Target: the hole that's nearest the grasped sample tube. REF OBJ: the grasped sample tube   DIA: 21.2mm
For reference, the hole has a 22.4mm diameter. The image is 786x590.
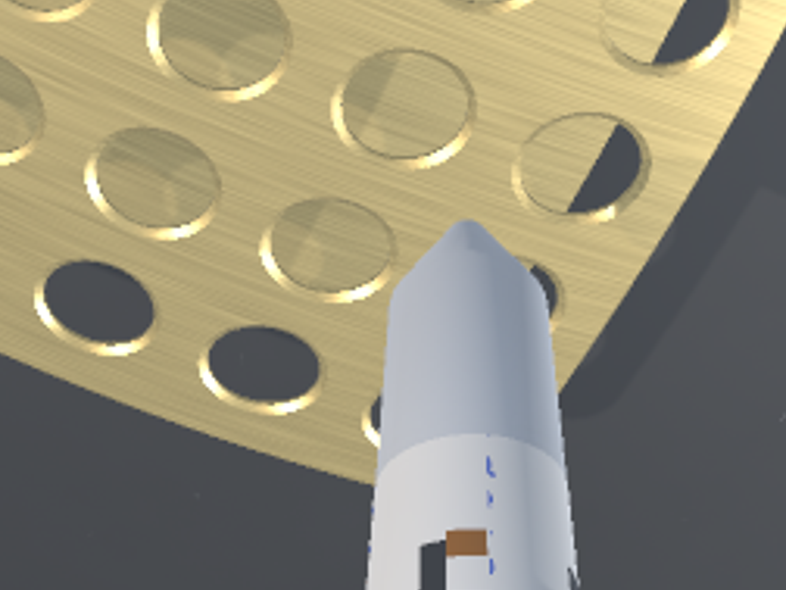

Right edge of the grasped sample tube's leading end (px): (484, 233)
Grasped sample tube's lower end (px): (466, 233)
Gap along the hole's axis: 39.1 mm
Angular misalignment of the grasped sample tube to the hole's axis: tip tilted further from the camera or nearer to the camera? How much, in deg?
0 degrees
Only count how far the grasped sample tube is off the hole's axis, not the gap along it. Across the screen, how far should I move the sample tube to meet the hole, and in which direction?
9.1 mm to the left
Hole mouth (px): (404, 110)
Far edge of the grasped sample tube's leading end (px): (467, 247)
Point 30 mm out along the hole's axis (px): (404, 203)
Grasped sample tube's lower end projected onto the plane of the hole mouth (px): (456, 108)
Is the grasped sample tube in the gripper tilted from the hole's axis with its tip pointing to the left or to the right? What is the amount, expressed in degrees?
Right, 2 degrees
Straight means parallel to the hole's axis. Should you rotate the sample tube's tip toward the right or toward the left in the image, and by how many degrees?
Toward the left, 2°
